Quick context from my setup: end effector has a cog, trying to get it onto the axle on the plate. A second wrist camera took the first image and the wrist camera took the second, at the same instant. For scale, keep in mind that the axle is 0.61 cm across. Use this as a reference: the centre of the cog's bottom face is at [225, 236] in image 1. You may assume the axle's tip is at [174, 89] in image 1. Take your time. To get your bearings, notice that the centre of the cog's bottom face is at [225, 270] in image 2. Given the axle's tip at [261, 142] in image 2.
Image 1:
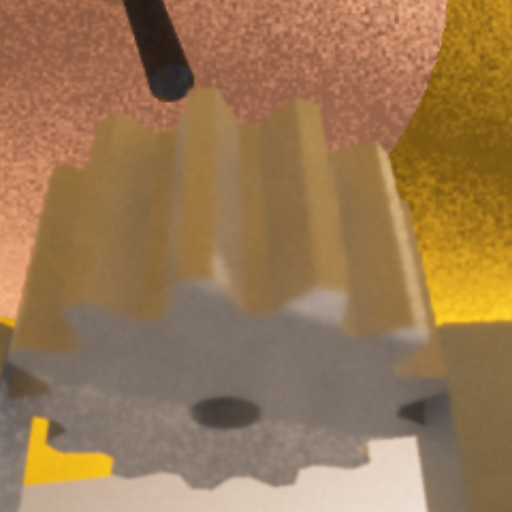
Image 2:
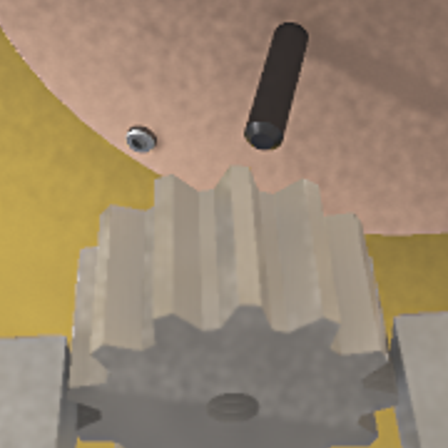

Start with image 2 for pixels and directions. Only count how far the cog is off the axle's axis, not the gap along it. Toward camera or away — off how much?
0.8 mm toward the camera.

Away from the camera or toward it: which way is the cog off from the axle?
toward

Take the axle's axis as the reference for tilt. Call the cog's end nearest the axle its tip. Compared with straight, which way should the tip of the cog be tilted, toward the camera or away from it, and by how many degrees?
Toward the camera, 3.8°

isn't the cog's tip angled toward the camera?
no

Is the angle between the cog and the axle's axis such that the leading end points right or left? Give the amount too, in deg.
Left, 14.4°

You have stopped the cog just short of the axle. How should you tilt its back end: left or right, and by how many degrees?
Left, 14.4°

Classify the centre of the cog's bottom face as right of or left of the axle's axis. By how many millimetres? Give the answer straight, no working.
Left, 0.2 mm
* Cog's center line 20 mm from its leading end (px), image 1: [225, 406]
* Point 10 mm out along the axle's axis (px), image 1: [191, 136]
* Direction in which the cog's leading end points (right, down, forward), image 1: [0.00, -0.72, 0.69]
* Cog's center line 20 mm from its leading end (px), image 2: [232, 402]
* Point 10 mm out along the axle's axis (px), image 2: [249, 188]
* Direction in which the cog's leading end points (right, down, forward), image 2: [-0.02, -0.67, 0.75]
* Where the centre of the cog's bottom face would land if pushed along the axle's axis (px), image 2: [261, 138]
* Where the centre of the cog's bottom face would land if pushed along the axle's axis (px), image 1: [174, 94]

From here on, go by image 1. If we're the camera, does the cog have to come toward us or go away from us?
toward us

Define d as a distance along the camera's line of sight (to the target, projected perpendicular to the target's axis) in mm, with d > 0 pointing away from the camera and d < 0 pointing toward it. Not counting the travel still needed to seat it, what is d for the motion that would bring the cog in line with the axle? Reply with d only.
-0.8
